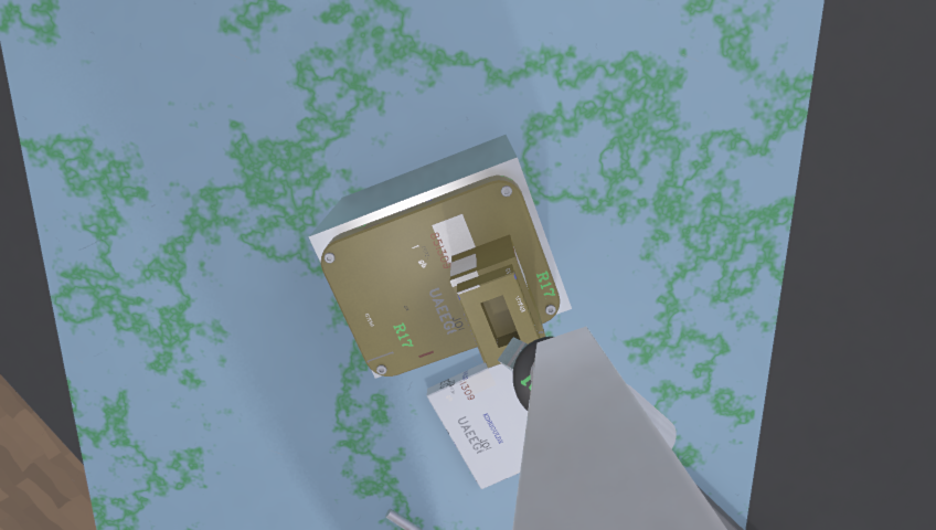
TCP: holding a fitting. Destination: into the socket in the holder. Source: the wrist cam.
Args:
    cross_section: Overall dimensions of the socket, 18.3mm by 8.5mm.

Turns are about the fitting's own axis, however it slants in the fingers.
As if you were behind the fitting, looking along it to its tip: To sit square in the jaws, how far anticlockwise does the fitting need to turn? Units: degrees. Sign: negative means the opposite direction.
-28

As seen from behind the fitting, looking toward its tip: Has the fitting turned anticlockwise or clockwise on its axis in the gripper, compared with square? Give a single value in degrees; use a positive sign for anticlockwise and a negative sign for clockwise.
28

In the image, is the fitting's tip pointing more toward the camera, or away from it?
Away
